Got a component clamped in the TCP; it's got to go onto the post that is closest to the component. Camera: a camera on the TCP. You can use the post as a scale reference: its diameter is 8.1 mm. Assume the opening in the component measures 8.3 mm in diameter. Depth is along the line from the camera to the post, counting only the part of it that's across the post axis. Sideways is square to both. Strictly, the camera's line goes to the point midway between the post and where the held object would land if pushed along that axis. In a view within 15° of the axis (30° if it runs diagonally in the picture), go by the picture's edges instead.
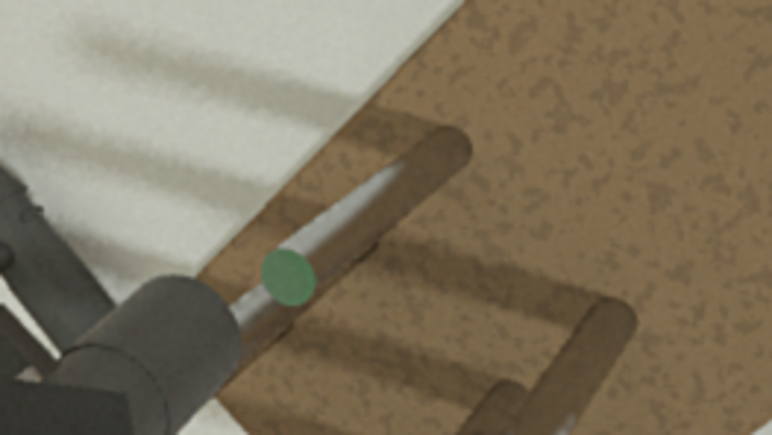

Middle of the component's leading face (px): (184, 332)
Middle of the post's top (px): (287, 277)
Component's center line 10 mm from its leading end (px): (146, 369)
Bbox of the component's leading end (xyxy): [127, 273, 242, 390]
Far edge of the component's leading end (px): (144, 363)
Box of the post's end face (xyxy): [260, 248, 315, 305]
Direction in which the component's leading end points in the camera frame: [0.42, -0.29, 0.86]
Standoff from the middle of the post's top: 30.7 mm
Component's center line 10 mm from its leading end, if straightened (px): (140, 365)
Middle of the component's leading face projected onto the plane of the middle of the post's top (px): (294, 247)
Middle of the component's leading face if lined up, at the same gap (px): (177, 364)
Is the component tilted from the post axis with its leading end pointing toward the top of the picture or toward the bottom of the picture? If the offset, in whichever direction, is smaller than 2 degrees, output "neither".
Up
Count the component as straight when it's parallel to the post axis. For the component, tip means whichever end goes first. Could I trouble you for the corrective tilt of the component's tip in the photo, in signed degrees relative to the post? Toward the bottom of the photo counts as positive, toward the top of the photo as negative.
+4°
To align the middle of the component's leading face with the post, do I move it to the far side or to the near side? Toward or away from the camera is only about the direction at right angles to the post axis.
Far side
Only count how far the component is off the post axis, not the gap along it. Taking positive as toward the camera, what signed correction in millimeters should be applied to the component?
-3.7 mm
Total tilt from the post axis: 5 degrees
